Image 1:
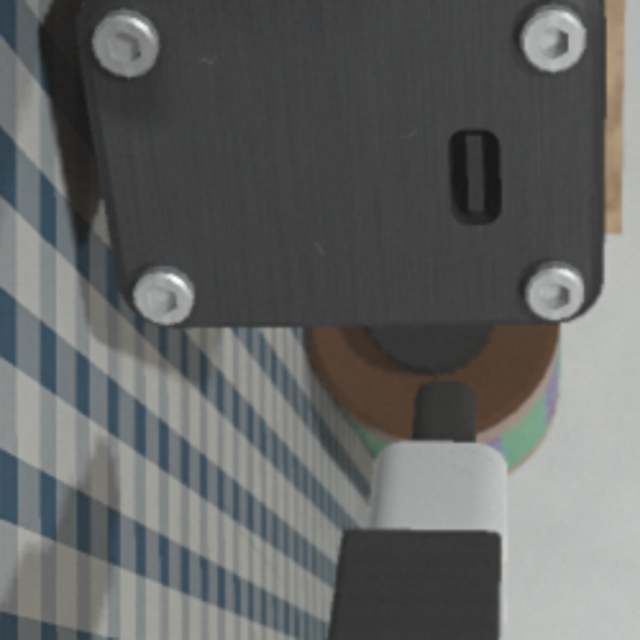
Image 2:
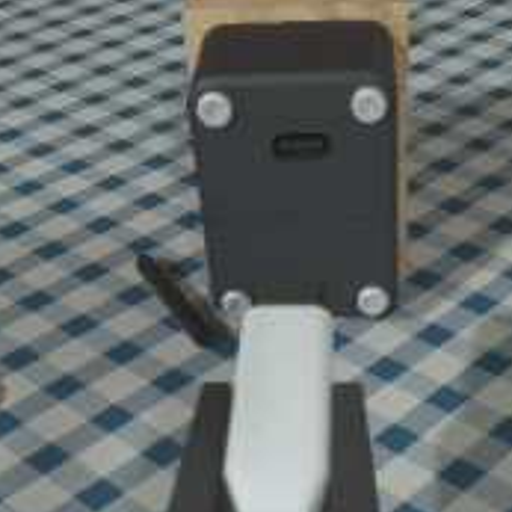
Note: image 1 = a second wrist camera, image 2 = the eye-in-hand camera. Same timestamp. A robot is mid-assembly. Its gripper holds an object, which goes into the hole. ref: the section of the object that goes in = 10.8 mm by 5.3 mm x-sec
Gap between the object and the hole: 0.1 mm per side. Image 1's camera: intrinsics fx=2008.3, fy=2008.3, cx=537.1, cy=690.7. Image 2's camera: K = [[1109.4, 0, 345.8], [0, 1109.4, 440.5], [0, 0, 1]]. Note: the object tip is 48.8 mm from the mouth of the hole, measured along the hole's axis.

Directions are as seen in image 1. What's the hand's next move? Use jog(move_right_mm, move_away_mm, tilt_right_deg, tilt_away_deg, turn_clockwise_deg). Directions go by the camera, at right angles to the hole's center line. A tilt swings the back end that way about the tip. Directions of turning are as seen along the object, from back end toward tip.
jog(1.4, -0.1, 0, 0, -2)

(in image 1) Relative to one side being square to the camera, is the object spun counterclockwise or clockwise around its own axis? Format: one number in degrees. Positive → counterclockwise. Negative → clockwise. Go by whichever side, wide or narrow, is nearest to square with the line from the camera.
3.6
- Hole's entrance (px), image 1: [475, 177]
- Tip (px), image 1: [446, 431]
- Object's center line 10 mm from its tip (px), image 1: [441, 497]
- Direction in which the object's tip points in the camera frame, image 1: [0.00, -0.65, 0.76]
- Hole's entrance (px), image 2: [300, 147]
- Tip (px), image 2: [291, 293]
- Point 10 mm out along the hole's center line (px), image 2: [299, 171]
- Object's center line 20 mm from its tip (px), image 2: [286, 370]
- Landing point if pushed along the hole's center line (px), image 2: [300, 153]
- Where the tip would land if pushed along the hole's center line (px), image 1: [461, 177]
